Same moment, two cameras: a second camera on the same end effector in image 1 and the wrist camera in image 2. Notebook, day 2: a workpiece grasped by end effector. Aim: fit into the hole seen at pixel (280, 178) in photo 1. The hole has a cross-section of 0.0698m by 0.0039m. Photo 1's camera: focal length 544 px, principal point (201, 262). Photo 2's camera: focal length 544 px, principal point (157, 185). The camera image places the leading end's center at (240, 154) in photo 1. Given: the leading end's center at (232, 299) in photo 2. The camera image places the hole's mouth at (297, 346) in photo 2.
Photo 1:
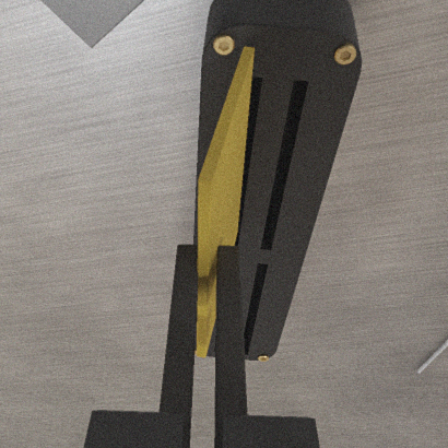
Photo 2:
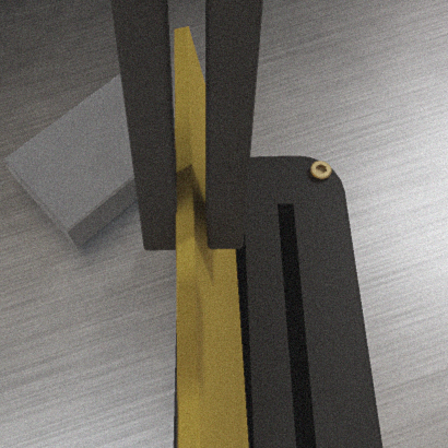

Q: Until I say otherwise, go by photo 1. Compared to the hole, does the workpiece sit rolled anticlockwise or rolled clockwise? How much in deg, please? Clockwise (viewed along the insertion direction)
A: 2° anticlockwise

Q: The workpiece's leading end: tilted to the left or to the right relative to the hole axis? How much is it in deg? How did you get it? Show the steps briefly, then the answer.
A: Leading end at (240, 154)
50 mm back along its center line: (203, 284)
If it were straight, that would be at (233, 289)
The difference has a component of 30.1 px to the left
At about 4.13 px/mm, that's 30.1 / 4.13 = 7.3 mm
Its rear end leans asin(7.3 / 50) = 8° that way, so its leading end points to the right
Final answer: 8° right

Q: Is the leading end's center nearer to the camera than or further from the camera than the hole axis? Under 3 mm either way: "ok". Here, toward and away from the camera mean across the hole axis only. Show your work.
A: Photo 1: leading end at (240, 154), hole at (280, 178)
Photo 2: leading end at (232, 299), hole at (297, 346)
Let g be the gap along the axis, d the offset away from photo 1's camera, and s the offset to the right in photo 1
s ≈ -12.4 mm
In photo 1 it looks -7.7 mm out along the axis: 0.67 g + 0.74 d + 0.04 s = -7.7
In photo 2 it looks 2.5 mm out along the axis: 0.26 g - 0.79 d + 0.56 s = 2.5
Solving: g = 1.8 mm, d = -11.4 mm
Final answer: Nearer

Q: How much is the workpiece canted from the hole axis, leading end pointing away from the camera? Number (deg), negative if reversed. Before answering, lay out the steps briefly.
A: If it were straight, the workpiece would be seen about 40° from end-on
It's seen about 40° from end-on
Its rear end leans 40 - 40 = 0°
Final answer: 0

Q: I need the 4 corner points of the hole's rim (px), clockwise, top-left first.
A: (293, 80), (308, 81), (271, 250), (260, 249)

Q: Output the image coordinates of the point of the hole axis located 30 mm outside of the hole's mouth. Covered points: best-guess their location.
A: (282, 251)

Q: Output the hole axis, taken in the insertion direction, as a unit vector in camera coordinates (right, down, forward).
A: [0.08, -0.78, 0.62]

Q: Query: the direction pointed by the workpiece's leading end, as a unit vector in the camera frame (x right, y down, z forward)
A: [0.22, -0.76, 0.62]

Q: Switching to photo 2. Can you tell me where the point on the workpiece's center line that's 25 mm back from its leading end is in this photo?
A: (213, 258)

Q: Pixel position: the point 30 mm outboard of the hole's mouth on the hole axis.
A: (317, 304)

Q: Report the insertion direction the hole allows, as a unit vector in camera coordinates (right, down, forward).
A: [0.11, 0.49, 0.86]

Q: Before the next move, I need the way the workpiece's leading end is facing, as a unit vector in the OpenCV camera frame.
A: [0.26, 0.48, 0.84]

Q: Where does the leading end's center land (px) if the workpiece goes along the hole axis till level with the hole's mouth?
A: (232, 302)

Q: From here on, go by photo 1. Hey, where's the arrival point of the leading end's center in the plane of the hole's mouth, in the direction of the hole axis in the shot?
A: (240, 150)
